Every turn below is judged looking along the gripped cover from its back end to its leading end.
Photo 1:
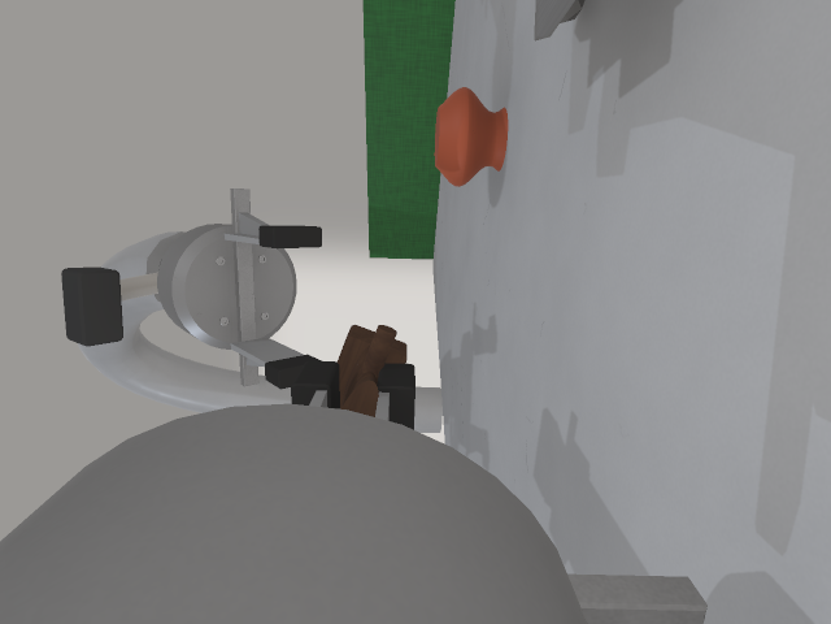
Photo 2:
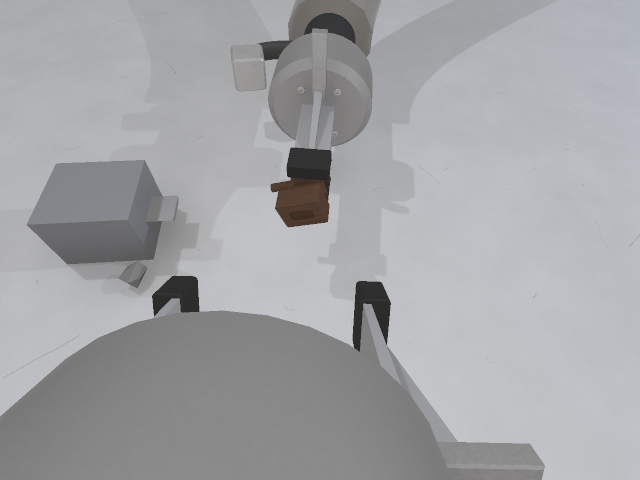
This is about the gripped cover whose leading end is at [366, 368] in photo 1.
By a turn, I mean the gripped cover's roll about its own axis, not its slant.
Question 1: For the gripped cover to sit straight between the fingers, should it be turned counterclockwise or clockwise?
counterclockwise
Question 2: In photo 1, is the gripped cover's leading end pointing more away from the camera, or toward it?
away
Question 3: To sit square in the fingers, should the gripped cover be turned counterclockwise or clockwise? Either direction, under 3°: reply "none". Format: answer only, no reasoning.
counterclockwise
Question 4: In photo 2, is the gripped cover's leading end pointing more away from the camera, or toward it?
toward
